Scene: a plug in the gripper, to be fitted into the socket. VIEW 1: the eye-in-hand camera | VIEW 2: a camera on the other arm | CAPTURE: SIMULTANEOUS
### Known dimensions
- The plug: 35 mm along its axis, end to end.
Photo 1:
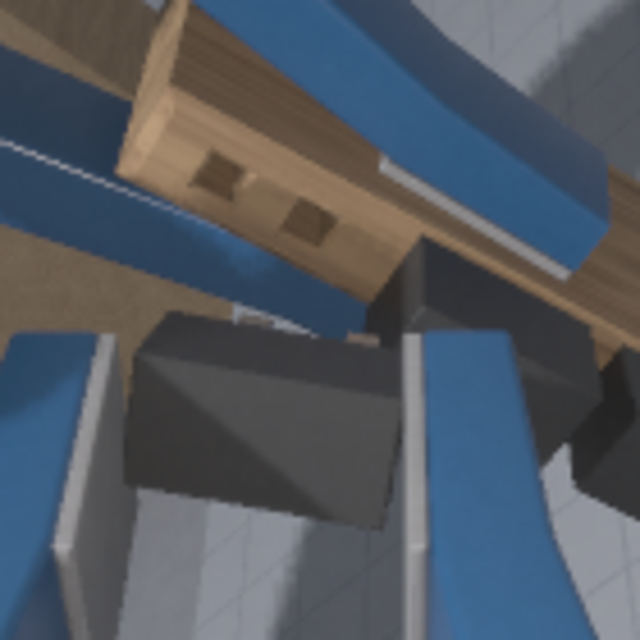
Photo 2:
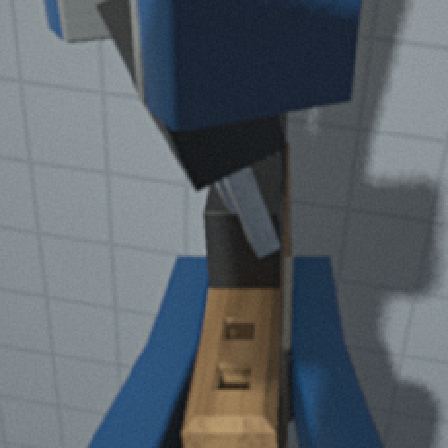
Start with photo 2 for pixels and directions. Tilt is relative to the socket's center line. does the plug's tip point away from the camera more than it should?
yes
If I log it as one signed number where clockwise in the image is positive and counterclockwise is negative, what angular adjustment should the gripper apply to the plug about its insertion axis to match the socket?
24°
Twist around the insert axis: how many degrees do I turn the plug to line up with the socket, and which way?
24°, clockwise
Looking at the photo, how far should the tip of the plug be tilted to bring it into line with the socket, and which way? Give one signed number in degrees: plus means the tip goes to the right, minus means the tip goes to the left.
-15°
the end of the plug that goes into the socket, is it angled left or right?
right
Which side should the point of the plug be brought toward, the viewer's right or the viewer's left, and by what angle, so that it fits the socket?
The viewer's left, 15°
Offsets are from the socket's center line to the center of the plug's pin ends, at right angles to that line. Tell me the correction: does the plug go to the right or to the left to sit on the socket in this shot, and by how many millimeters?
To the left, 3 millimeters
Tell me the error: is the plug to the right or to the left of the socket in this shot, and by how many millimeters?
To the right, 3 millimeters
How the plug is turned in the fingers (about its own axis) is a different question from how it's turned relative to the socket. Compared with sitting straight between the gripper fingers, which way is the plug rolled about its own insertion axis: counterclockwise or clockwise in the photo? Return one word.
clockwise
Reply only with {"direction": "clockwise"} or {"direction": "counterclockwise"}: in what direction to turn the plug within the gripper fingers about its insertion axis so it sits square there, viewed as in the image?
{"direction": "counterclockwise"}
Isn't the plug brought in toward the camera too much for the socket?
No
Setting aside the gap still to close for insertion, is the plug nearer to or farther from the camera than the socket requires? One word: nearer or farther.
farther
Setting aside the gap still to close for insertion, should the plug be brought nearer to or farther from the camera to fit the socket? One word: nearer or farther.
nearer
